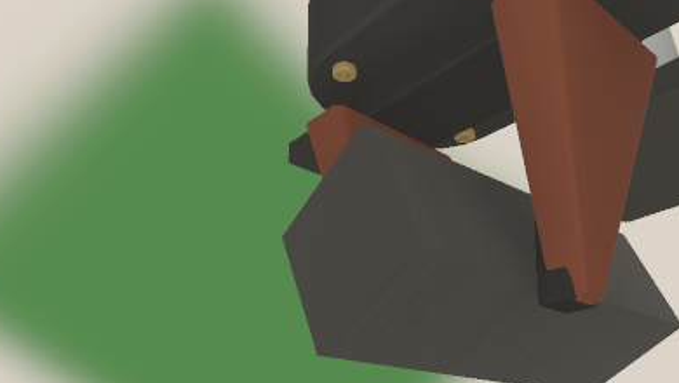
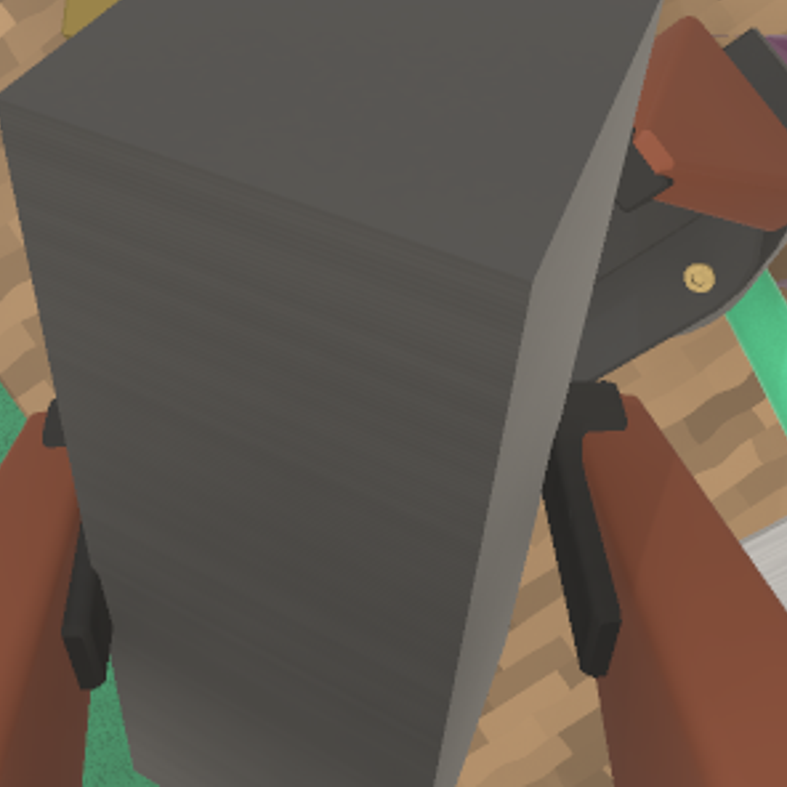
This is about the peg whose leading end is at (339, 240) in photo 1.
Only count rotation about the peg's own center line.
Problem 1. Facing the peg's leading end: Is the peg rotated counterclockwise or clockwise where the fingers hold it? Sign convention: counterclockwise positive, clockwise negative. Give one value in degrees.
27
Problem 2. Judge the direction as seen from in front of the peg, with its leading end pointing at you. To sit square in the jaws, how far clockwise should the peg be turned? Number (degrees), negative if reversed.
27
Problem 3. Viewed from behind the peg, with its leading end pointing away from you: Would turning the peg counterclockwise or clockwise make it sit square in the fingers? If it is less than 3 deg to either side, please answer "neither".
counterclockwise
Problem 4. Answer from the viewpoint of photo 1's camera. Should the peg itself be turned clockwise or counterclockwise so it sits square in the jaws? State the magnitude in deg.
clockwise, 27 deg
